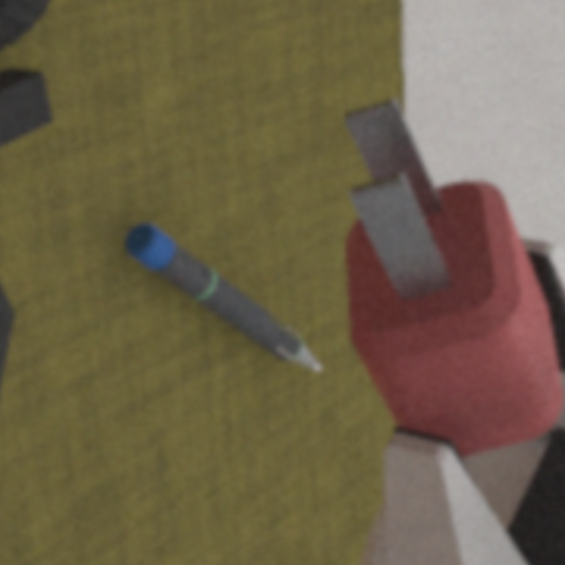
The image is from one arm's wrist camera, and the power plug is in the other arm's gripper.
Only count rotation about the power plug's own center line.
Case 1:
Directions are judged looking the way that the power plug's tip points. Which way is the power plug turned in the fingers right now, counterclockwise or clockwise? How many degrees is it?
31.6° clockwise

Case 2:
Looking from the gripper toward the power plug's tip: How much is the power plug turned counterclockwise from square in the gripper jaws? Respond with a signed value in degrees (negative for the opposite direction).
-31.6

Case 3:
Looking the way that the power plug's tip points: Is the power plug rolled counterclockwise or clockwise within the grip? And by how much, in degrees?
31.6° clockwise

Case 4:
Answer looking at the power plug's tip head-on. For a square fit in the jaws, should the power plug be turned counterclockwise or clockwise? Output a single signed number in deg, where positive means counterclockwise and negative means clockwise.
-31.6
